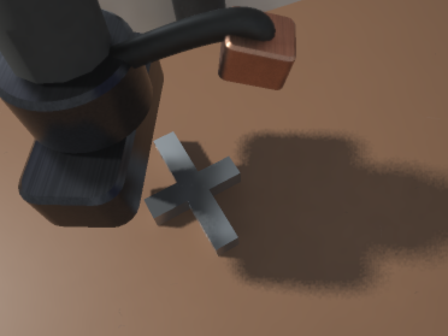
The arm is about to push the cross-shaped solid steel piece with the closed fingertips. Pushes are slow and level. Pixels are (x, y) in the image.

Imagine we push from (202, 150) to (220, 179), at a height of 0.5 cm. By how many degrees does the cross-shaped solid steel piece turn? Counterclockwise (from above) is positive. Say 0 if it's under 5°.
-19
